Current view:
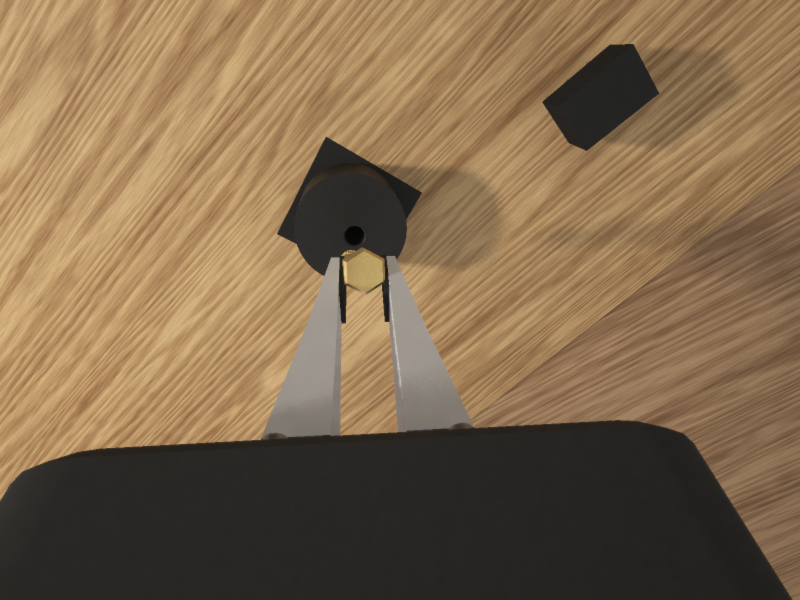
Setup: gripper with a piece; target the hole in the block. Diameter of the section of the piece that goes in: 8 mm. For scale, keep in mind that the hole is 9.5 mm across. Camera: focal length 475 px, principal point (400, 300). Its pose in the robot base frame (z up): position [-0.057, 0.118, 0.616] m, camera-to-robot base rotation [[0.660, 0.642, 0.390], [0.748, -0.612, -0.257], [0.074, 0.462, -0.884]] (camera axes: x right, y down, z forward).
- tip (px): (350, 259)
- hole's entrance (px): (354, 236)
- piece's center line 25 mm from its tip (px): (355, 264)
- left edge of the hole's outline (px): (344, 237)
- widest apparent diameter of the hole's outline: 20 px
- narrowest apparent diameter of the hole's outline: 19 px
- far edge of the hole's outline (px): (355, 245)
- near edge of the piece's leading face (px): (349, 250)
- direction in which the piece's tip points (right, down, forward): [-0.18, -0.15, 0.97]
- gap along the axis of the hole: 31.1 mm
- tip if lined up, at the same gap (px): (357, 256)
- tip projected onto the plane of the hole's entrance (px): (348, 238)
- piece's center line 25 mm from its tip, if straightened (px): (351, 280)
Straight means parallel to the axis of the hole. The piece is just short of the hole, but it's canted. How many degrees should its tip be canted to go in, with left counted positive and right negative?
-4.6°
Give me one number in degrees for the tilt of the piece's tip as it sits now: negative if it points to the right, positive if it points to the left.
+4.6°
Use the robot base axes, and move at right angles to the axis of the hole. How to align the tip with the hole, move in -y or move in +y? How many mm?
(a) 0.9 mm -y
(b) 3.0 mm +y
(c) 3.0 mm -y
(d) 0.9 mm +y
b
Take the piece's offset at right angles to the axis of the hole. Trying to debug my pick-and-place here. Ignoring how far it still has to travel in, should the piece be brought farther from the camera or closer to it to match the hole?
Closer
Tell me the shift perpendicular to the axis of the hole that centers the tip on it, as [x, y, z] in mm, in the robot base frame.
[1.0, 3.0, -0.2]
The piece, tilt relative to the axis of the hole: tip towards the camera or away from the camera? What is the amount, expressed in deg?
13.8 degrees away
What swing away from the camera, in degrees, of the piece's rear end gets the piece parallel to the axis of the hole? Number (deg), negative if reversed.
+13.8
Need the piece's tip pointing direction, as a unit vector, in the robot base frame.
[0.16, -0.29, -0.94]
